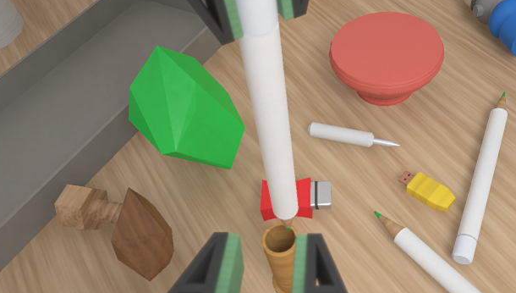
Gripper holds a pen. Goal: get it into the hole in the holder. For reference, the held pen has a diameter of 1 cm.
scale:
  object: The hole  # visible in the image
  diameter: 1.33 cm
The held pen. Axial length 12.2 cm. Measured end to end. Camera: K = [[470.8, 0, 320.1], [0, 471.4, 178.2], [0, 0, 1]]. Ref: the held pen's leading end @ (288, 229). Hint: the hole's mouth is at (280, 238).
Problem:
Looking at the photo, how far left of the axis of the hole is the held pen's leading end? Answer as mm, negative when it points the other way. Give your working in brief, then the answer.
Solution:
Leading end at (288, 229), hole at (280, 238)
Gap along the axis ≈ 1.1 mm
Pushed straight in, it lands at (289, 230)
Its miss has a component of 10.8 px right
Scale that way ≈ 2.32 px/mm
Offset = 10.8 / 2.32 = 4.7 mm
Final answer: -4.7
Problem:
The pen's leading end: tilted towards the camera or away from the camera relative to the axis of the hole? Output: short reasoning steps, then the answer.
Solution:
Leading end at (288, 229)
50 mm back along its center line: (279, 165)
If it were straight, that would be at (269, 158)
The difference has a component of 9.5 px towards the camera
At about 2.26 px/mm, that's 9.5 / 2.26 = 4.2 mm
Its top leans asin(4.2 / 50) = 5° that way, so its leading end points away from the camera
Final answer: Away
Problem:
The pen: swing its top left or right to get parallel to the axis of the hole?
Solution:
Left
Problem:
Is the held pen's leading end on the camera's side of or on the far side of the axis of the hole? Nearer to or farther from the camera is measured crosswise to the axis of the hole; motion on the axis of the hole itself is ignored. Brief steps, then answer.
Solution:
Leading end at (288, 229), hole at (280, 238)
Gap along the axis ≈ 1.1 mm
Pushed straight in, it lands at (289, 230)
Its miss has a component of 4.9 px away from the camera
Scale that way ≈ 2.01 px/mm
Offset = 4.9 / 2.01 = 2.4 mm
Final answer: Far side
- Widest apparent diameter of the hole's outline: 31 px
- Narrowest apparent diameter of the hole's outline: 27 px
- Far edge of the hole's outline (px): (276, 226)
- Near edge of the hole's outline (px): (283, 251)
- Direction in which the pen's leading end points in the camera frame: [0.01, 0.53, 0.85]
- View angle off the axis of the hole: 30 degrees
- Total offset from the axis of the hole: 5.2 mm
